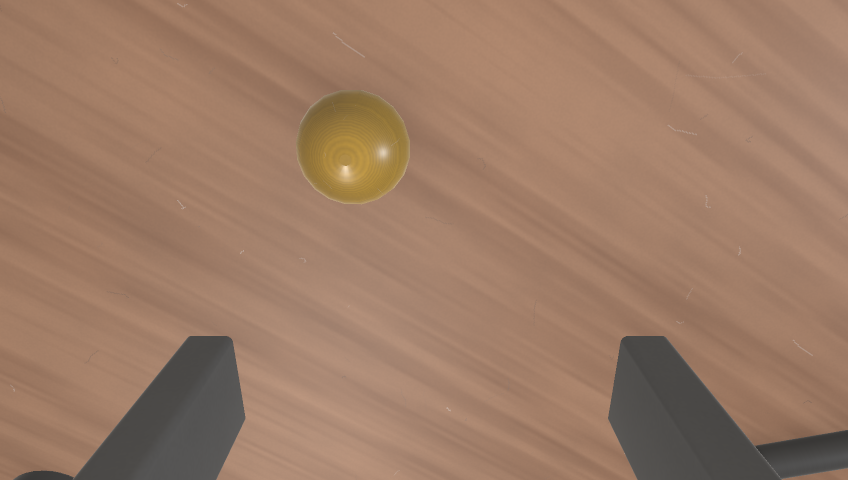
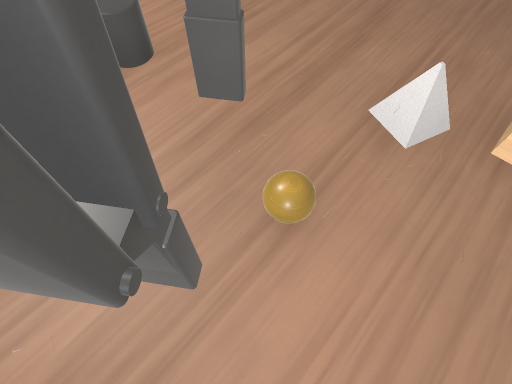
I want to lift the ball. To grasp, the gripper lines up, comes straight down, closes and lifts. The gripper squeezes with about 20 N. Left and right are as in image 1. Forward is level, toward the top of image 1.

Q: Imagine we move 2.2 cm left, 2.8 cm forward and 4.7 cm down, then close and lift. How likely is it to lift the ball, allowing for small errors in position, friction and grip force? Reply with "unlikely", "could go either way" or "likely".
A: could go either way
